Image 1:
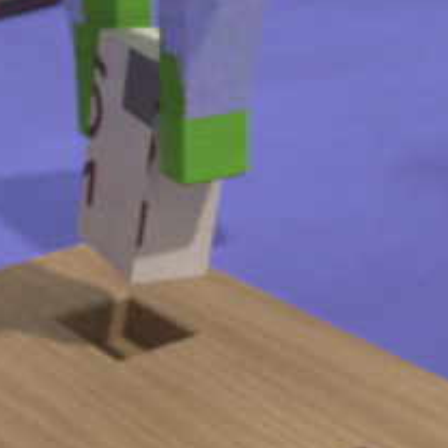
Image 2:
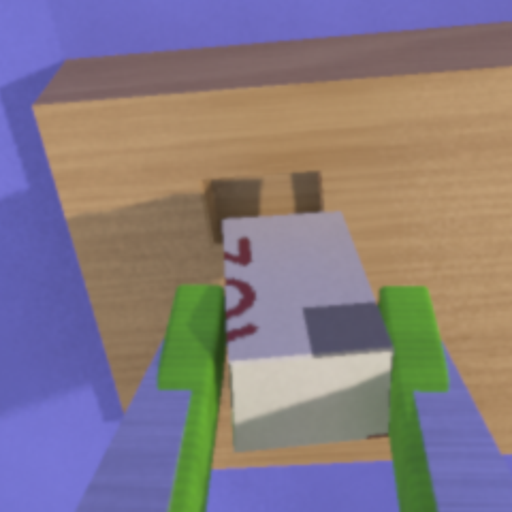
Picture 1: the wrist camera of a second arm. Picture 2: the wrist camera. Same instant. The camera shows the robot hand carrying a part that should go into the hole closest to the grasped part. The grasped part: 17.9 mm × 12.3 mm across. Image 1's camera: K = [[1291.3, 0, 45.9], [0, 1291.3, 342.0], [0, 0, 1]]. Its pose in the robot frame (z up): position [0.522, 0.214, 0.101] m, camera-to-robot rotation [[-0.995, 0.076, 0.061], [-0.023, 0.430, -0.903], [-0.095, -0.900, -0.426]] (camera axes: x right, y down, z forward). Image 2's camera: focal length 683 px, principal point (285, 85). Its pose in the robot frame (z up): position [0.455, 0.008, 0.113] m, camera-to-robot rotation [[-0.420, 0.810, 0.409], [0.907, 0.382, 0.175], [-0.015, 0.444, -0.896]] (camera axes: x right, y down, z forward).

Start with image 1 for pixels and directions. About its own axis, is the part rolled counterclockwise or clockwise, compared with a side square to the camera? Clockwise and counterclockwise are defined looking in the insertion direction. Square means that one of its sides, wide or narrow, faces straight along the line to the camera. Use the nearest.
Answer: Counterclockwise
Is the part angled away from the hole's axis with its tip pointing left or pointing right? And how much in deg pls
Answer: Left, 11°
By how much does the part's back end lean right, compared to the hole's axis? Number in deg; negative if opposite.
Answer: 11
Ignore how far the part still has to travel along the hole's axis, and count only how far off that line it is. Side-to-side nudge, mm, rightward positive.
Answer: -3.1 mm
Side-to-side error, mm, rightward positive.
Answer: 3.1 mm
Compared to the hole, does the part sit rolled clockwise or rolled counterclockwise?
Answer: Clockwise
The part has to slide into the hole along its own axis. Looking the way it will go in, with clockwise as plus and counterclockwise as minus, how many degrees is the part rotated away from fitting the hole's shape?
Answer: +5°
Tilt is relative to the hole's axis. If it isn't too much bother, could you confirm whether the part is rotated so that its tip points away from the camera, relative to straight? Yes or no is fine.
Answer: Yes
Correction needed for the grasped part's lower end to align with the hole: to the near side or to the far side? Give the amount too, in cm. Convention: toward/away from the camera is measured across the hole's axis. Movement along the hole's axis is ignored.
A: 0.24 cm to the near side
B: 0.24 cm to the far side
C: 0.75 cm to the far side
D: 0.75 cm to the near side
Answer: B
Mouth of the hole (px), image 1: (123, 324)
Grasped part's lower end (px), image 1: (139, 256)
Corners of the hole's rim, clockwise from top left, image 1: (54, 317), (127, 293), (196, 332), (119, 359)
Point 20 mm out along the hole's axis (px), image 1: (114, 201)
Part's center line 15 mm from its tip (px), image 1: (152, 160)
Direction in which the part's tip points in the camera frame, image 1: [-0.09, 0.88, 0.47]
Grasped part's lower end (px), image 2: (283, 250)
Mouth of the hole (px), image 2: (264, 211)
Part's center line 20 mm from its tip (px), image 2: (299, 334)
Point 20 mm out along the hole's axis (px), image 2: (258, 295)
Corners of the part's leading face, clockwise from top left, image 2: (222, 218), (340, 210), (340, 280), (226, 289)
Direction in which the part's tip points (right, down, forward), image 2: [-0.11, -0.30, 0.95]
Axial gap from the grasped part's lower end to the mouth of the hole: 1.21 cm
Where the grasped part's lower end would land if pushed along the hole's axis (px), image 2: (284, 202)
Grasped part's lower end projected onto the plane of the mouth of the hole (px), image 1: (144, 329)
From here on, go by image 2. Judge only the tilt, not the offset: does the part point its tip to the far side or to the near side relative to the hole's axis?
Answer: Far side
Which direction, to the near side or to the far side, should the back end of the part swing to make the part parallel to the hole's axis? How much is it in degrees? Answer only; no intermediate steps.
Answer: Far side, 9°
